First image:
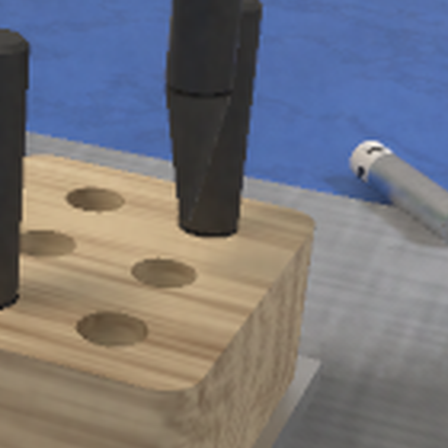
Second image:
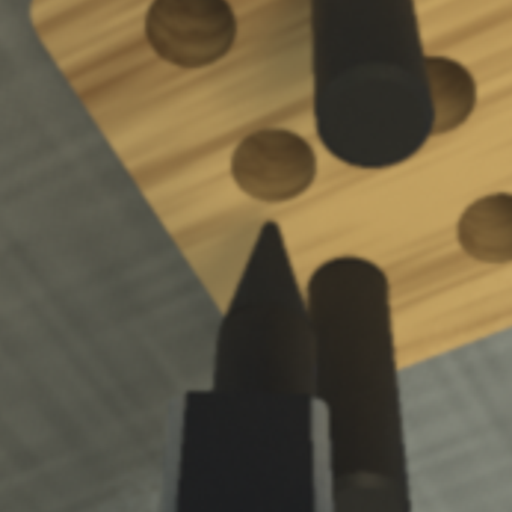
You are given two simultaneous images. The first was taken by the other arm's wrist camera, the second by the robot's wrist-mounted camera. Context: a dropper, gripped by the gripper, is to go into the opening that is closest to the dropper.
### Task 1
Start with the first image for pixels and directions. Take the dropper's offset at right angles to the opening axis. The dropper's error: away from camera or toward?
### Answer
Away from the camera.

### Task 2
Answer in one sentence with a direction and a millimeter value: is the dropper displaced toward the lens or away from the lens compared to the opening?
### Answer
It is displaced 2.1 mm away from the lens.

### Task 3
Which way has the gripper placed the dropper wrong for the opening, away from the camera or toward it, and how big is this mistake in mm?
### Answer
Away from the camera, 2.1 mm.

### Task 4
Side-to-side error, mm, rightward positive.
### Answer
2.6 mm
